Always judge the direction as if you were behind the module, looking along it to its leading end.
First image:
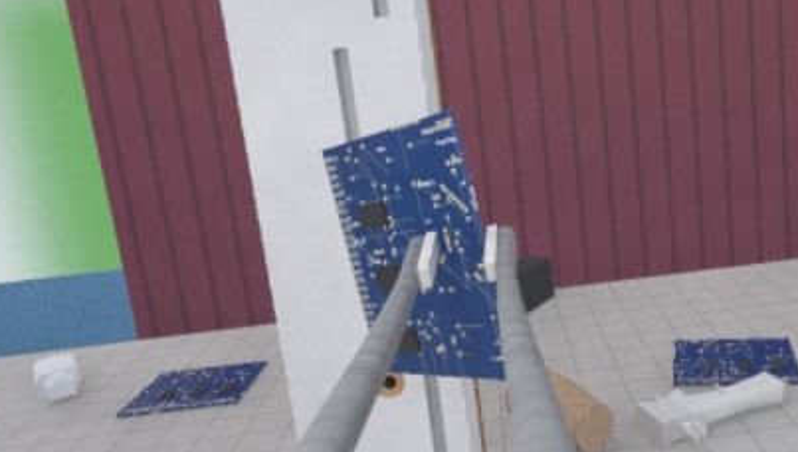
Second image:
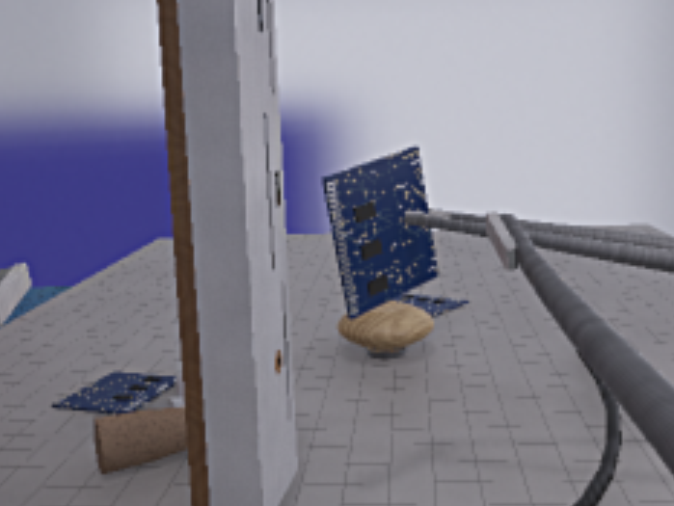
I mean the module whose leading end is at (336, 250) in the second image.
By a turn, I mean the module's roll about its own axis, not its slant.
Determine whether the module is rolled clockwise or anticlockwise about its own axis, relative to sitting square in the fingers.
anticlockwise

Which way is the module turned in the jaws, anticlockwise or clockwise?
anticlockwise
